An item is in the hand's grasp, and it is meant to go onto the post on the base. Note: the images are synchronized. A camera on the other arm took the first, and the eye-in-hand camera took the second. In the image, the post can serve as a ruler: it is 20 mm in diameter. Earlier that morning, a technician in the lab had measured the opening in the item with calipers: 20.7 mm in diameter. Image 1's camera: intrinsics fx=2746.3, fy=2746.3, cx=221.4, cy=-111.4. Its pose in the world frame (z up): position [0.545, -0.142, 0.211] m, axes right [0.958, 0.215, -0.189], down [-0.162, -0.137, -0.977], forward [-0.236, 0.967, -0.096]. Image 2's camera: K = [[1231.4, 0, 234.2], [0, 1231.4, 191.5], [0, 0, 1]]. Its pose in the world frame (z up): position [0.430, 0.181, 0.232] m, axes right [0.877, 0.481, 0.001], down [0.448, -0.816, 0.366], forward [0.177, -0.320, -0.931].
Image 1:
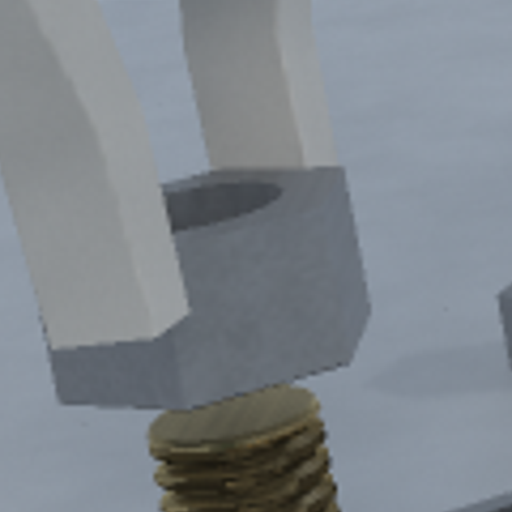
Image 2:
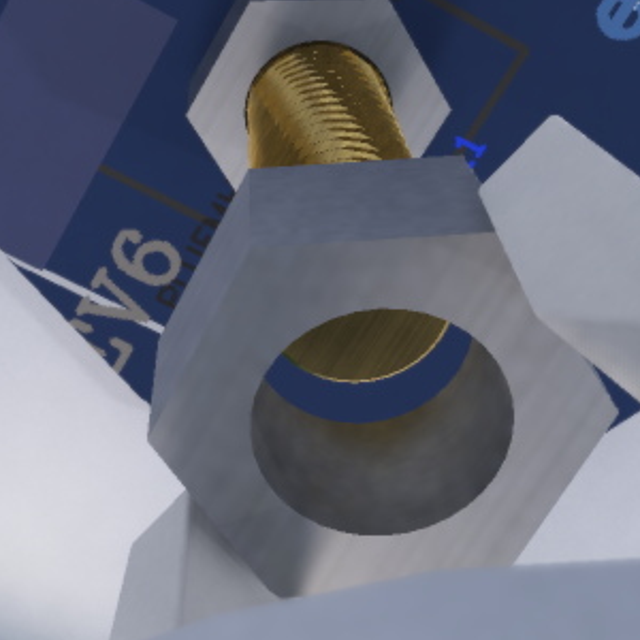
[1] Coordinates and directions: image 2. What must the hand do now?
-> It's lined up and straight, so slide it straight on.

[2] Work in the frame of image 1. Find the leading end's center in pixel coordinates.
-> (218, 359)

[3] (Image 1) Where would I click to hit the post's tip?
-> (231, 411)

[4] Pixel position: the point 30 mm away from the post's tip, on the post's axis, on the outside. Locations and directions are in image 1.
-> (179, 145)

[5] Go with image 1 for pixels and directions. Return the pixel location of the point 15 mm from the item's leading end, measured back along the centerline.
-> (192, 226)

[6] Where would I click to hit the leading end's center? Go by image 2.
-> (360, 325)

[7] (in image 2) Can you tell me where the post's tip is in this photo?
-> (357, 297)

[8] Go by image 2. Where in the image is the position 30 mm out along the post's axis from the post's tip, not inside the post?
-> (396, 480)

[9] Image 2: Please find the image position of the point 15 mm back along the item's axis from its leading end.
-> (379, 413)

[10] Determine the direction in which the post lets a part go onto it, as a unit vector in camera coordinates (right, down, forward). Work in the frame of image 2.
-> [0.00, -0.37, 0.93]

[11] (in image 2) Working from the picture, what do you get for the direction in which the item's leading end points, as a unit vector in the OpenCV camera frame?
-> [0.00, -0.37, 0.93]

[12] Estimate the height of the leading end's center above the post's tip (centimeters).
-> 0.60 cm

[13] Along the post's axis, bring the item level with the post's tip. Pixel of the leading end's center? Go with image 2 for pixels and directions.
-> (354, 296)

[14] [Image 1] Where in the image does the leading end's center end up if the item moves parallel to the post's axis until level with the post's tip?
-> (229, 412)
